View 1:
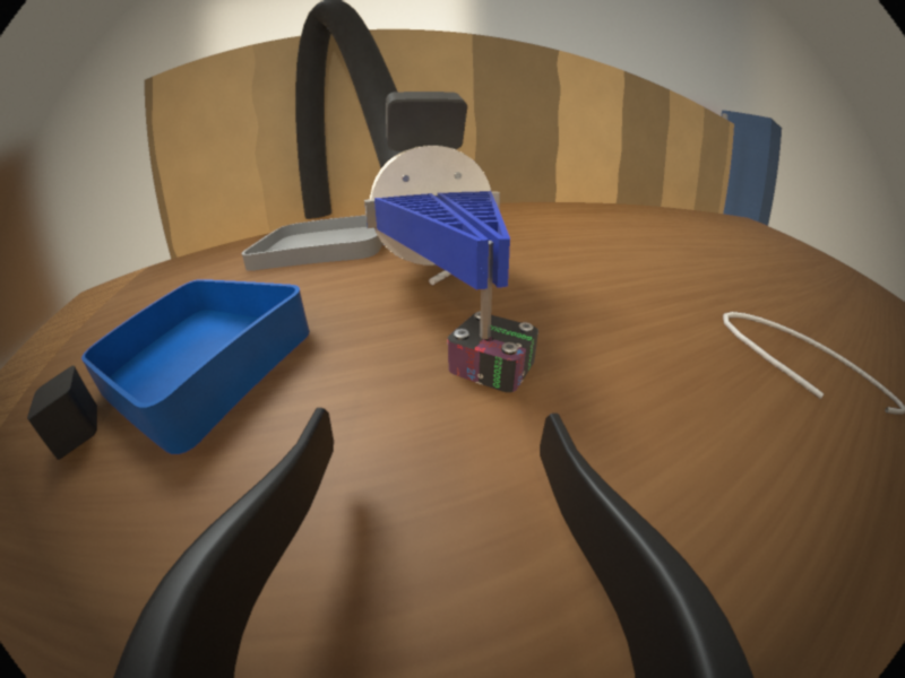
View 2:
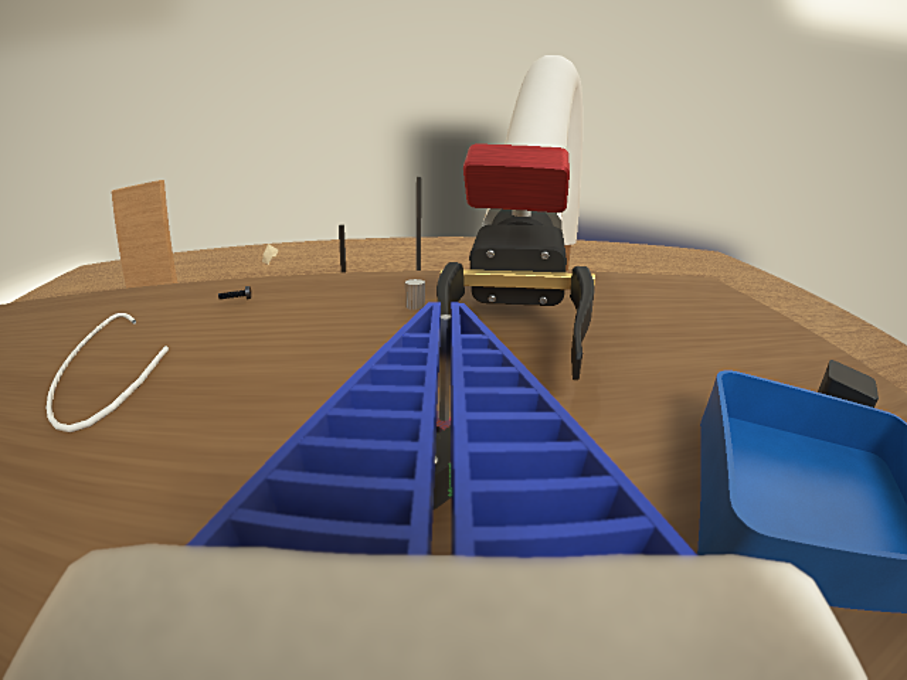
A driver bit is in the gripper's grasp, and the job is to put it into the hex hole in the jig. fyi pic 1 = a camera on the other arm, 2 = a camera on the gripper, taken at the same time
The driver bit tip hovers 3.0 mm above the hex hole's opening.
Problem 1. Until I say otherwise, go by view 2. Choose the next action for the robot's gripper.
Turn the driver bit 22° clockwise, as seen from its rear end. Shift the driver bit 3 mm to the left and 3 mm nearer to the camera. Then slide it straight in.
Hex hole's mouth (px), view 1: (488, 338)
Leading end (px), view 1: (484, 337)
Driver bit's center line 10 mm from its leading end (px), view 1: (485, 315)
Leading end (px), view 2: (444, 418)
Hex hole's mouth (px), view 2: (436, 429)
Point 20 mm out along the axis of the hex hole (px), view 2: (436, 381)
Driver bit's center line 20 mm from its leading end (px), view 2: (444, 369)
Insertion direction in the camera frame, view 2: [-0.02, 0.91, 0.42]
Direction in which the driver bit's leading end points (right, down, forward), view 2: [-0.02, 0.91, 0.42]
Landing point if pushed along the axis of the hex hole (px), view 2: (443, 425)
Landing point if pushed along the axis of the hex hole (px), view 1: (484, 343)
